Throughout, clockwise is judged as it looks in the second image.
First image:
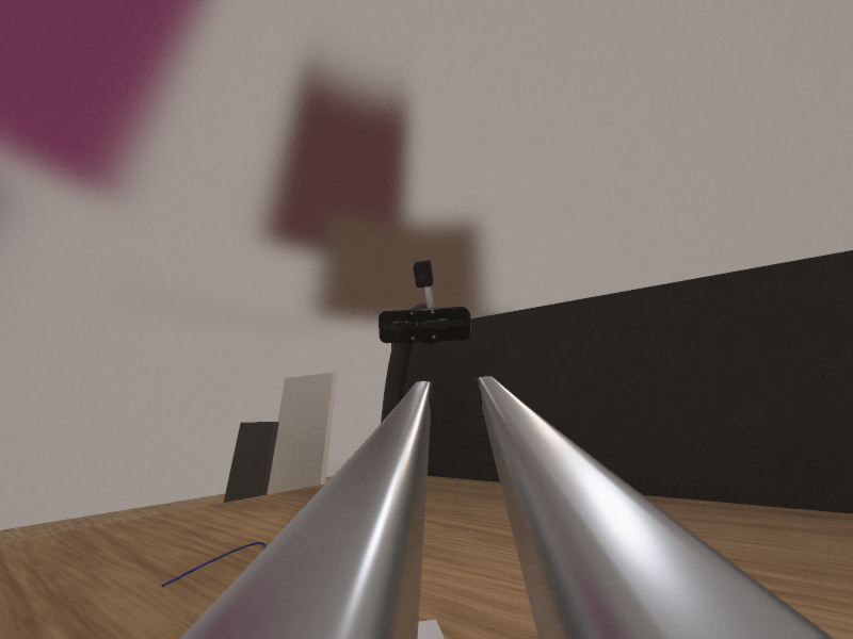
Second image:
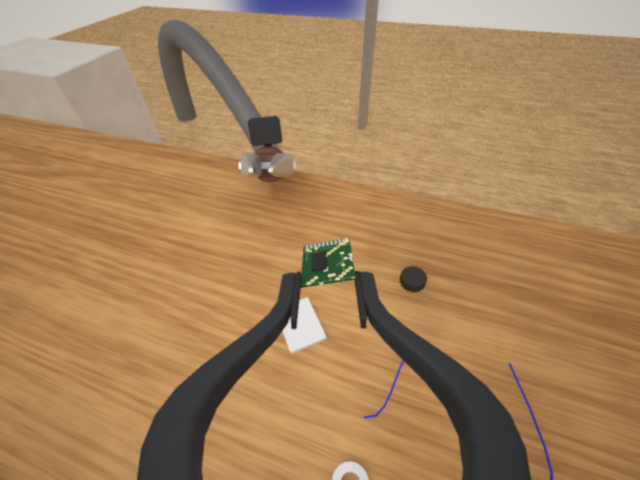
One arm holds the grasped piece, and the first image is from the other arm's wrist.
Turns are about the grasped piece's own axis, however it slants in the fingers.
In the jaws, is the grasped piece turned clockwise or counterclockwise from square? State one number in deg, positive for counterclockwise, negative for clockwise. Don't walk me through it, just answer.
10
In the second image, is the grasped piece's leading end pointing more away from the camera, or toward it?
away
